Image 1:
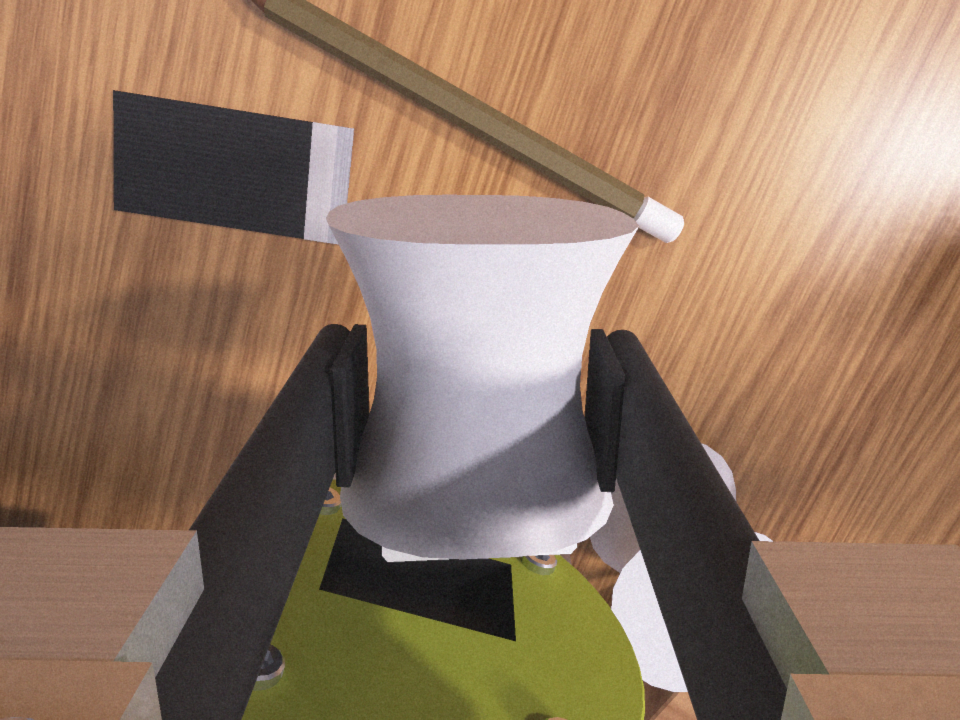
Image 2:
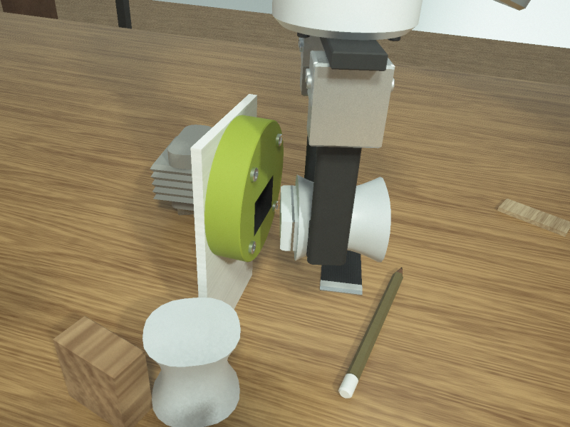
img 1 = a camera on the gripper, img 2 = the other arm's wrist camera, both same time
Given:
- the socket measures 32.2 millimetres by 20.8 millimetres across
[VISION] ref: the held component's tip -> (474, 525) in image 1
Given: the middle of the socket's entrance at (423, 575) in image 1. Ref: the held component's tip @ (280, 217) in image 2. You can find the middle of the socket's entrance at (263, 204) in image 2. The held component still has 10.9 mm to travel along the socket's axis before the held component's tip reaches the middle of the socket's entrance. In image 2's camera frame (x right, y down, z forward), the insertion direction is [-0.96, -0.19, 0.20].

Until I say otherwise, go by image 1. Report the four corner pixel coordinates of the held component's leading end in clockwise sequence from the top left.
(388, 500), (549, 494), (570, 553), (387, 562)
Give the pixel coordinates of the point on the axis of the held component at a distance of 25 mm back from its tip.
(477, 388)
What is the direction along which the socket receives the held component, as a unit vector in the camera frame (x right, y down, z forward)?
[-0.31, 0.90, 0.31]
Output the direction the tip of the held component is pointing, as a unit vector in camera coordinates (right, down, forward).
[-0.02, 0.94, 0.34]
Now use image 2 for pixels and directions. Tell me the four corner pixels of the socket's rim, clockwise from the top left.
(273, 174), (271, 206), (253, 237), (254, 203)
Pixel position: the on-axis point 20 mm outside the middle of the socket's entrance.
(300, 211)
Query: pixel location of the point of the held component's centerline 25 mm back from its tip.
(328, 218)
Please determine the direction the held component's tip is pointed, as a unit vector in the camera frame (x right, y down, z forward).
[-1.00, -0.02, -0.04]
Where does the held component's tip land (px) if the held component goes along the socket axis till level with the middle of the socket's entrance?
(260, 213)
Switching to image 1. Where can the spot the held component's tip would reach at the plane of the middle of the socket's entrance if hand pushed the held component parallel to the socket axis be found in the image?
(455, 577)
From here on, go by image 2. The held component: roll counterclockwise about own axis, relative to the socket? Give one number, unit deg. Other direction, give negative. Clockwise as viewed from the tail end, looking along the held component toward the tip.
+6.1
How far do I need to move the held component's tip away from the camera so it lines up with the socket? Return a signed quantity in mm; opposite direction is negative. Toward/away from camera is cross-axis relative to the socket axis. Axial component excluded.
+3.7
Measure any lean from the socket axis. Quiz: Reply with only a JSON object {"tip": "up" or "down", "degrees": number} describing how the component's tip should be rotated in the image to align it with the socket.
{"tip": "up", "degrees": 9.9}
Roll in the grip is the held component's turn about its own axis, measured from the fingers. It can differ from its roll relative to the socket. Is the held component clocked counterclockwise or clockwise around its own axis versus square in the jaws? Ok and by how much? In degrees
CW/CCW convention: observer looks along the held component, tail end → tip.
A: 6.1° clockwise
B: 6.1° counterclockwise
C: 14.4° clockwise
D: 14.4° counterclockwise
B
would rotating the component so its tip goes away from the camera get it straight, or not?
yes
